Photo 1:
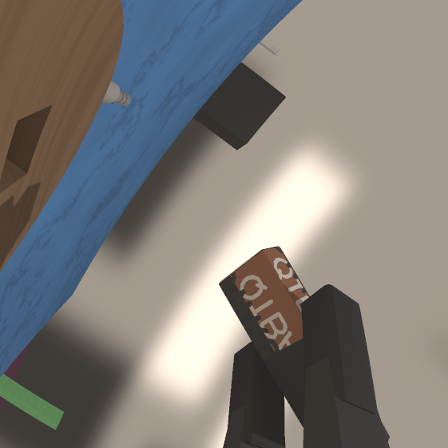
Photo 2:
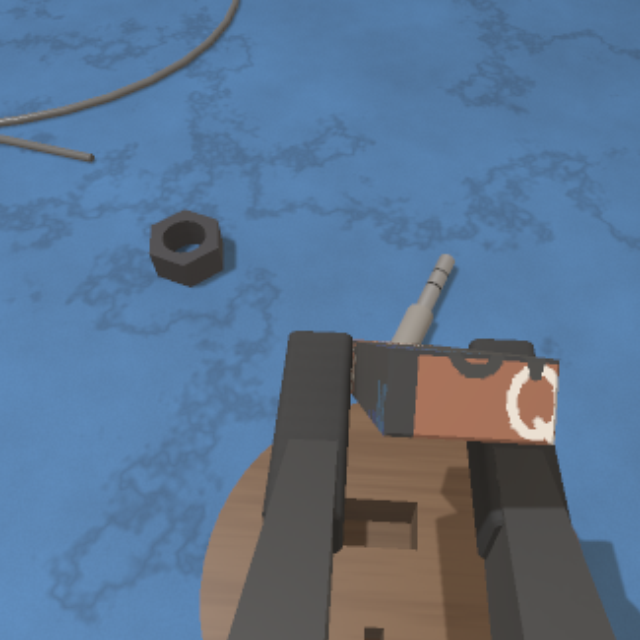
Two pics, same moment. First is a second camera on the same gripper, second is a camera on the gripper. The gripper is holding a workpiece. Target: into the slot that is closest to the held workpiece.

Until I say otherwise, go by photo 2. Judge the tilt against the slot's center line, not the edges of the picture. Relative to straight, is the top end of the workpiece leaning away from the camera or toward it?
It leans 33 degrees toward the camera.
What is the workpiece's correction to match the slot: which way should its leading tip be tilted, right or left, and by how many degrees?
Right, 9 degrees
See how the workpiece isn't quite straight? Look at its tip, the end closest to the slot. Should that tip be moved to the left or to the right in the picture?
Right
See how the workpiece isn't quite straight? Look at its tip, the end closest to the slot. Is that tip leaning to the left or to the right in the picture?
Left
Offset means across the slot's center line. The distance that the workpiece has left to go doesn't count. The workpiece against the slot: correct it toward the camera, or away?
toward the camera
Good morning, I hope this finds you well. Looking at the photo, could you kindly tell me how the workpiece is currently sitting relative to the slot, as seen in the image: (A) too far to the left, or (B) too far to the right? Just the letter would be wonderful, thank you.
A
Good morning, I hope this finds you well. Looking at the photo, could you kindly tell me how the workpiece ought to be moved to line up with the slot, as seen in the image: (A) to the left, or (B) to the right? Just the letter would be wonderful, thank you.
B
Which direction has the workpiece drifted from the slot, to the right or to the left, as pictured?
It has drifted to the left.
